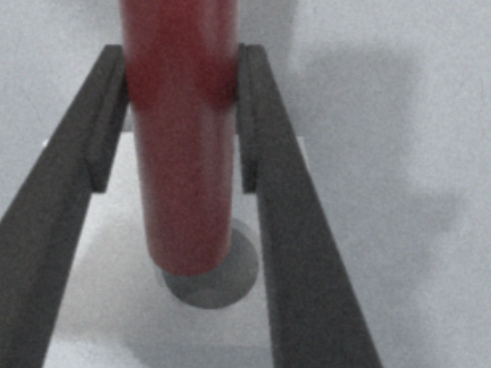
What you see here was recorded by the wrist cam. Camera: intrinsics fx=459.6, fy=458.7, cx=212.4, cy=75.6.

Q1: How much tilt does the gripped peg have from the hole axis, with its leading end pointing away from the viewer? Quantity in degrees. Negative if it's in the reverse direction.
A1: 0

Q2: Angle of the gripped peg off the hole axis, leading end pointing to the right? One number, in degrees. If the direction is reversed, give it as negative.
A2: 0

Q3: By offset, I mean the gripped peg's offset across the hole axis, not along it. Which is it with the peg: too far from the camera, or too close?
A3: Too close to the camera, 3.6 mm.

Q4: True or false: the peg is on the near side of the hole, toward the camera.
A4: True
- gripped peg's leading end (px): (188, 238)
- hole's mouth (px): (210, 257)
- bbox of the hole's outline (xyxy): [160, 218, 259, 304]
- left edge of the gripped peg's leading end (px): (146, 239)
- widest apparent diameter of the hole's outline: 98 px
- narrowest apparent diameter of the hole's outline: 86 px
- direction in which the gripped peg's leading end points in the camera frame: [0.00, 0.84, 0.55]
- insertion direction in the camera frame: [0.00, 0.84, 0.55]
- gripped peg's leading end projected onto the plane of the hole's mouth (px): (189, 270)
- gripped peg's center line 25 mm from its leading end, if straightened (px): (185, 164)
